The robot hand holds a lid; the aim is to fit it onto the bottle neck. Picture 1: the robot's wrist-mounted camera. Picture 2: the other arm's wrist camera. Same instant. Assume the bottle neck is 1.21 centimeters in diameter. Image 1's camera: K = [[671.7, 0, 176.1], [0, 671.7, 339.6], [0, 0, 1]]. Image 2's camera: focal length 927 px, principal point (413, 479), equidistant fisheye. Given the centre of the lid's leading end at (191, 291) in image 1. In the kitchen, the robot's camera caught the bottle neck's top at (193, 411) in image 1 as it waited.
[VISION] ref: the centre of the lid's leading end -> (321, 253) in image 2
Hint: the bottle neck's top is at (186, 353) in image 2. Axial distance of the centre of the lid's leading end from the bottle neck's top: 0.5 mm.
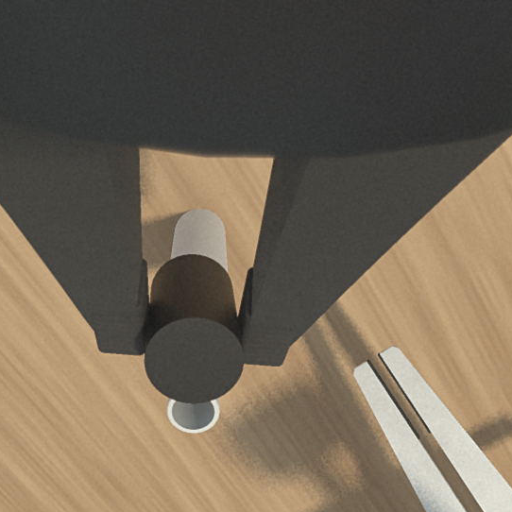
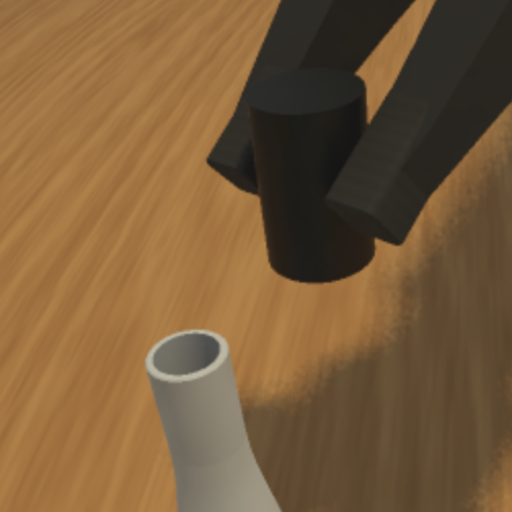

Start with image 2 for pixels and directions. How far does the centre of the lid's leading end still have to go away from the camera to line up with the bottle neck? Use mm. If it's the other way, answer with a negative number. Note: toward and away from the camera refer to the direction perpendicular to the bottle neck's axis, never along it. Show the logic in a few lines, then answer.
Image 2: leading end at (321, 253), bottle neck at (186, 353)
Image 1: leading end at (191, 291), bottle neck at (193, 411)
Let g be the gap along the axis, d the offset away from image 2's camera, and s the offset to the right in image 2
s ≈ 22.5 mm
In image 2 it looks 10.5 mm out along the axis: 0.82 g + 0.57 d - 0.06 s = 10.5
In image 1 it looks -24.8 mm out along the axis: 0.55 g - 0.53 d - 0.65 s = -24.8
Solving: g = 0.6 mm, d = 19.9 mm
Answer: -19.9
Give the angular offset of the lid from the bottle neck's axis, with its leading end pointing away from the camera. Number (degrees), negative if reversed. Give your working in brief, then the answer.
If it were straight, the lid would be seen about 60° from end-on
It's seen about 57° from end-on
Its rear end leans 60 - 57 = 3° closer to the camera, so its leading end points farther from the camera
Answer: +3
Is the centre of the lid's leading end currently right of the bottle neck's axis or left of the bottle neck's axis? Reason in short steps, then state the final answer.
Leading end at (321, 253), bottle neck at (186, 353)
Gap along the axis ≈ 0.5 mm
Pushed straight on, it lands at (322, 256)
Its miss has a component of 150.0 px right
Scale that way ≈ 6.66 px/mm
Offset = 150.0 / 6.66 = 22.5 mm
Answer: Right
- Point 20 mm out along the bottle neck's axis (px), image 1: (191, 466)
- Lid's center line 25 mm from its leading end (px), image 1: (193, 351)
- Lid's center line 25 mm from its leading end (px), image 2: (307, 111)
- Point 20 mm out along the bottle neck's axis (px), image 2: (158, 231)
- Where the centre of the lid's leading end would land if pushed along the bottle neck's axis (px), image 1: (191, 290)
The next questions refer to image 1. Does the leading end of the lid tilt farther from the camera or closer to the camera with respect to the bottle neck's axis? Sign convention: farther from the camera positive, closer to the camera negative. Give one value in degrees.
-1
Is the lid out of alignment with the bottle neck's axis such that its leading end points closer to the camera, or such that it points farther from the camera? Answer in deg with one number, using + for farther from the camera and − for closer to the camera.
-1
